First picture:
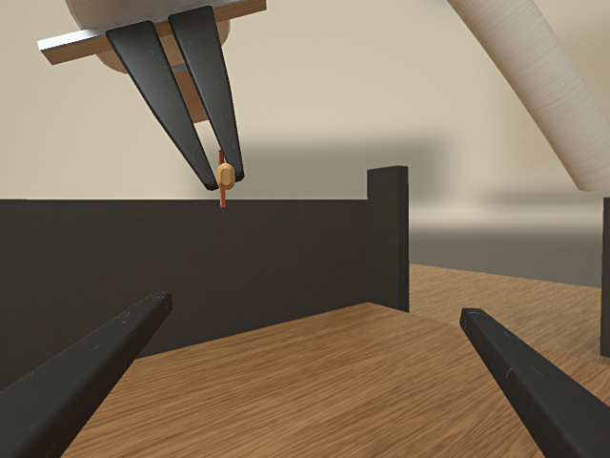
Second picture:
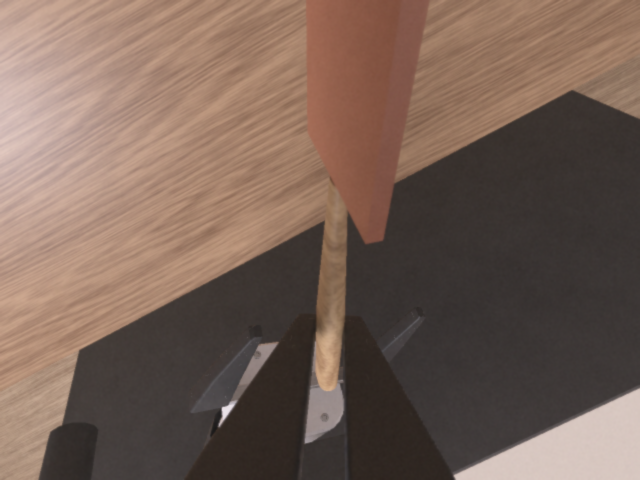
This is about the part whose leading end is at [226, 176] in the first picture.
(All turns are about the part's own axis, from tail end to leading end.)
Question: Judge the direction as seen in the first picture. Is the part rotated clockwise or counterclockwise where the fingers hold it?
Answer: clockwise

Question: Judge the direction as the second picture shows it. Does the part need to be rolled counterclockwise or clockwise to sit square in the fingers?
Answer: clockwise
